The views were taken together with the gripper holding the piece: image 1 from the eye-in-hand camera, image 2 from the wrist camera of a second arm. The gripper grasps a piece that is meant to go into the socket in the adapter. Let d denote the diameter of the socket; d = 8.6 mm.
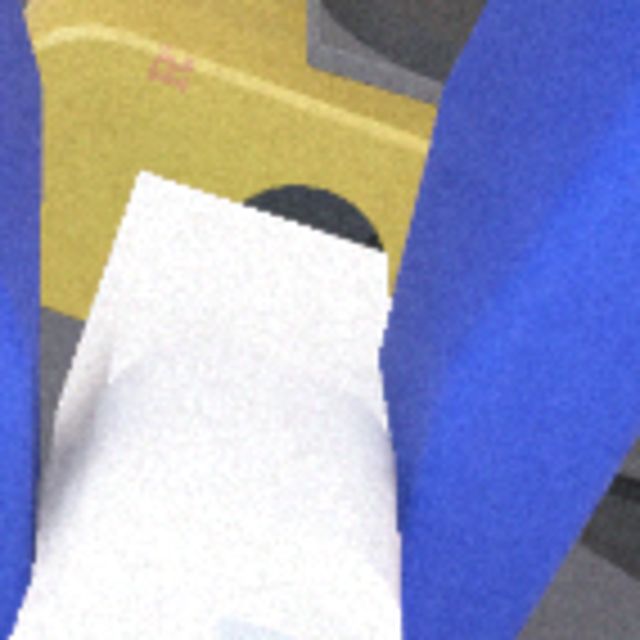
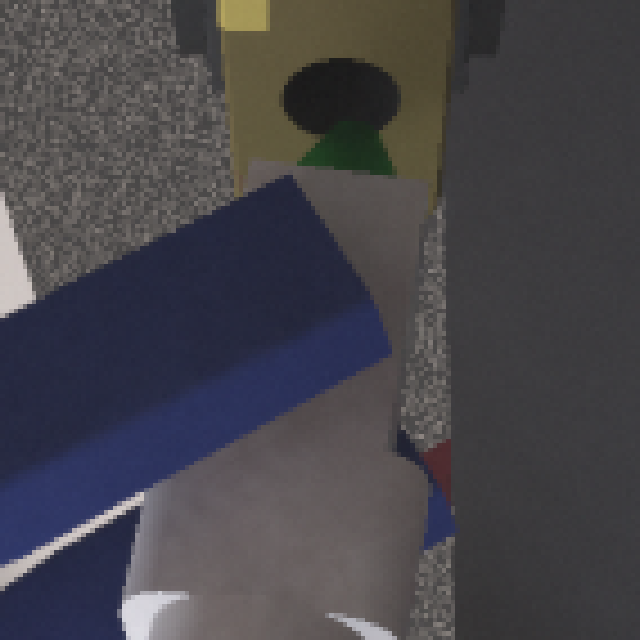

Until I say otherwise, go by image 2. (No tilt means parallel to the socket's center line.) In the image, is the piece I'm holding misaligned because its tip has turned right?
Yes

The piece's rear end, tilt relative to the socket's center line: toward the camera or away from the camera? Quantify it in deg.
toward, 3 degrees

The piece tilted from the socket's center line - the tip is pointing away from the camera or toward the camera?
away

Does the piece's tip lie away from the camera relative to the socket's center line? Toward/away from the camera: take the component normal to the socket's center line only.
yes

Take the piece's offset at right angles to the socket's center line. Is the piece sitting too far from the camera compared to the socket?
Yes
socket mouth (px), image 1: (298, 262)
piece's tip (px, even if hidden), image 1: (225, 260)
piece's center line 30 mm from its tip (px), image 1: (199, 569)
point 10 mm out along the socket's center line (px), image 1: (275, 375)
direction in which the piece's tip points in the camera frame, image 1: [0.08, -0.61, 0.79]
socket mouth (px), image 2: (341, 100)
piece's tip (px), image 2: (355, 137)
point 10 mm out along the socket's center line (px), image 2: (341, 220)
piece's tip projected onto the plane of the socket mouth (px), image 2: (355, 132)
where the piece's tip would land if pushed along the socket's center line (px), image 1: (226, 256)

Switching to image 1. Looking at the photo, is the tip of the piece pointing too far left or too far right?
It's pointing too far left.

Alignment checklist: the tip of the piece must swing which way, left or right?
right
